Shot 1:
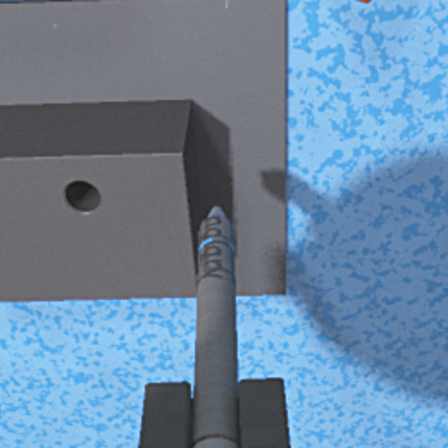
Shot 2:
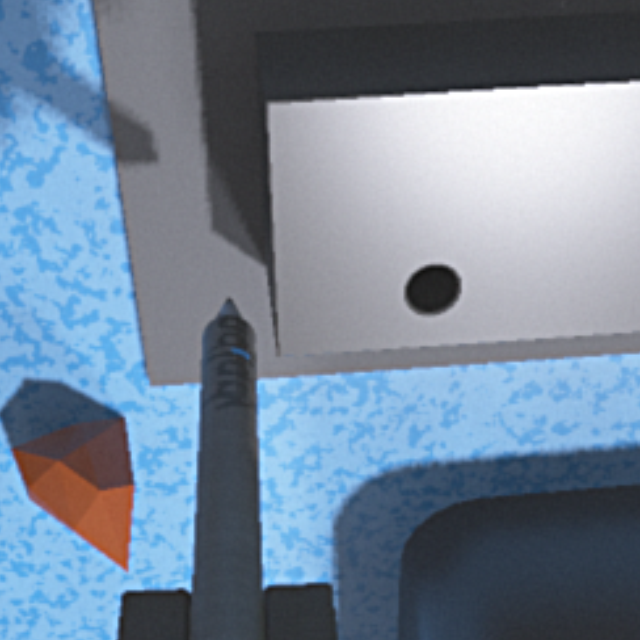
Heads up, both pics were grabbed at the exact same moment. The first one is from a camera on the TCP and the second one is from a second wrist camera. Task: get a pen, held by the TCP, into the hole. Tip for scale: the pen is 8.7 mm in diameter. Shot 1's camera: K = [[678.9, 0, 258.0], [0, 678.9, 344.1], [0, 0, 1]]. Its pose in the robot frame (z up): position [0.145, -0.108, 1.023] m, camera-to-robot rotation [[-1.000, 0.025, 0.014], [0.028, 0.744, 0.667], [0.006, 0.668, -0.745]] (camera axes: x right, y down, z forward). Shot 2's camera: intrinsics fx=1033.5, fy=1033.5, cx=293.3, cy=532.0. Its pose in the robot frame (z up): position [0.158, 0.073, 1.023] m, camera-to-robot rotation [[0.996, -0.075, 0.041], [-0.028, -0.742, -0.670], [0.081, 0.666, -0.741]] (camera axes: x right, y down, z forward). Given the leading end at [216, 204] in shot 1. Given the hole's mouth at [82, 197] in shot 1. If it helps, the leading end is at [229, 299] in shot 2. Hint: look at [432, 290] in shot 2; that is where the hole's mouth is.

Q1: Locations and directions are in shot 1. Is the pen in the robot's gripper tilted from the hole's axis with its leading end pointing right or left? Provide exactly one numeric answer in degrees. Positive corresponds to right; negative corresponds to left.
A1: -2.1
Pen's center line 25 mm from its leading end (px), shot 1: [216, 258]
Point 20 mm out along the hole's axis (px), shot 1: [67, 239]
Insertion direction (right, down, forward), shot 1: [-0.01, -0.67, 0.74]
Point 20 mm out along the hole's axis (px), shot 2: [455, 351]
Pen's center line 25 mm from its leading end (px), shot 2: [228, 380]
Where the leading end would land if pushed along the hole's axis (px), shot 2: [228, 293]
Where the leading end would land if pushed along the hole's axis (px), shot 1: [217, 200]
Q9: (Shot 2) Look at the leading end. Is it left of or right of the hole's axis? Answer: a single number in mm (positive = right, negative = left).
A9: -34.8
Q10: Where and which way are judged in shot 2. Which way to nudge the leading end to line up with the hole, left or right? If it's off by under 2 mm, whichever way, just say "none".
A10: Right
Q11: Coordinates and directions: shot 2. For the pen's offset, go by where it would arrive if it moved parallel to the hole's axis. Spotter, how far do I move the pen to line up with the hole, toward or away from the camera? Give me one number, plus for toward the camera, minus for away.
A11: -8.7 mm
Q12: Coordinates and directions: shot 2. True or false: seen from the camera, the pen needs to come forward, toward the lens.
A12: False
